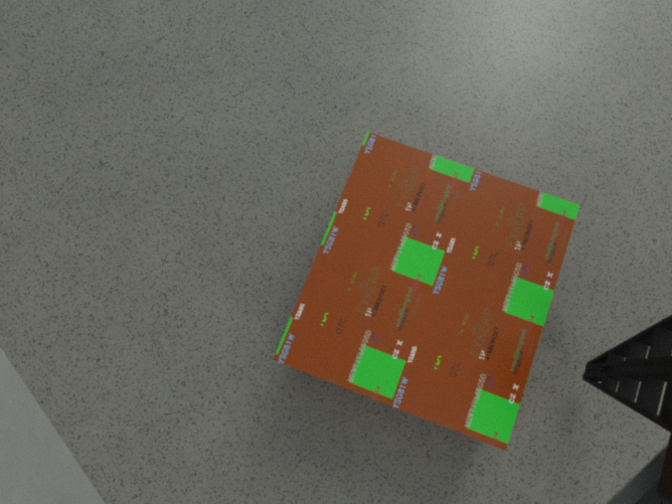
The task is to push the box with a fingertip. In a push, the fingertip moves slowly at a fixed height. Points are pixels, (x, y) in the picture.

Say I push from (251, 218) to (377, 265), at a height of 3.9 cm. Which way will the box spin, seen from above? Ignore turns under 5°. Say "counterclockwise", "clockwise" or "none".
none
